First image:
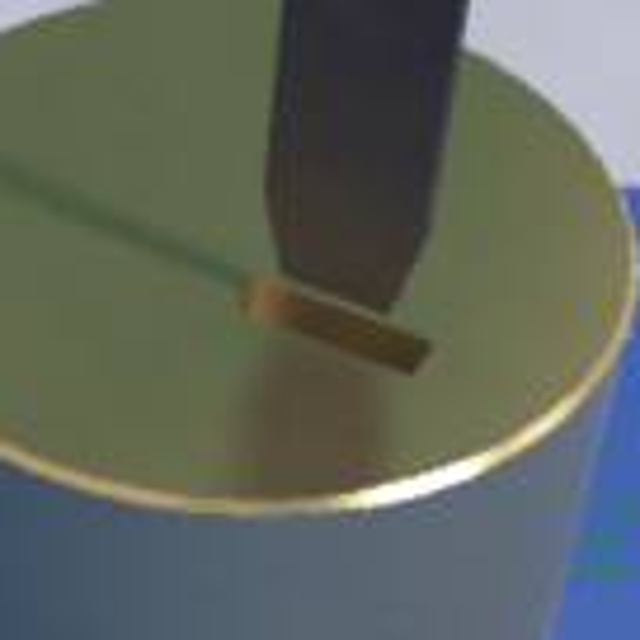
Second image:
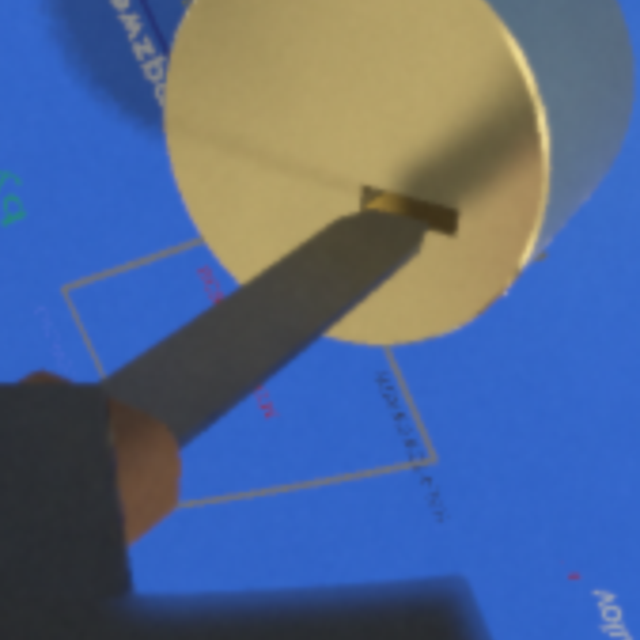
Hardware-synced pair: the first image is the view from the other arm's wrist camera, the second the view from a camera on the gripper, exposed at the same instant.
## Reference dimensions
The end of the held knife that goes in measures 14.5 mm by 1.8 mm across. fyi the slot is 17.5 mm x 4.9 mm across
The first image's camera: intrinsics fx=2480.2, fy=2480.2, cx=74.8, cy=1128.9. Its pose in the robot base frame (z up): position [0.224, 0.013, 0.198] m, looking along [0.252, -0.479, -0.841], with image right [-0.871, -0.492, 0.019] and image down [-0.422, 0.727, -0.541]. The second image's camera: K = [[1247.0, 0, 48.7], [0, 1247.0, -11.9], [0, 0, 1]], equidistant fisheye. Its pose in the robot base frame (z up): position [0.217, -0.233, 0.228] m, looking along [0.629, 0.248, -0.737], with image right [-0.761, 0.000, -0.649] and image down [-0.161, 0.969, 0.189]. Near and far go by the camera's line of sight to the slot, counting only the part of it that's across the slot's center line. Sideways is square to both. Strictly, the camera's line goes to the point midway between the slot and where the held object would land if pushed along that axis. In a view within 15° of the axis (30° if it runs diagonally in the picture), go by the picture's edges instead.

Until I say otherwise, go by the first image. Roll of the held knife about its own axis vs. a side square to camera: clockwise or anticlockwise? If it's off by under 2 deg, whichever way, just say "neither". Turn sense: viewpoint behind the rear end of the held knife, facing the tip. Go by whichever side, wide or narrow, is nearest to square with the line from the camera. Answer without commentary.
clockwise
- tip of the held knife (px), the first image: [336, 293]
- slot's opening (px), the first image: [332, 324]
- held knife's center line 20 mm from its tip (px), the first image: [363, 82]
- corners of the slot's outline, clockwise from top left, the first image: [254, 274], [436, 343], [412, 376], [228, 306]
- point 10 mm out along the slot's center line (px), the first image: [344, 226]
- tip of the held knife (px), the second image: [399, 217]
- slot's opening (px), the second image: [408, 210]
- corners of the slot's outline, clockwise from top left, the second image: [361, 184], [460, 210], [456, 238], [359, 211]
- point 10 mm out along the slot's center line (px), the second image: [381, 232]
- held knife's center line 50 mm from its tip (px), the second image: [229, 348]
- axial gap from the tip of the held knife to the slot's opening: 0.0033 m
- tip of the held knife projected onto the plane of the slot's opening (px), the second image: [408, 210]
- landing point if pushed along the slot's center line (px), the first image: [332, 324]
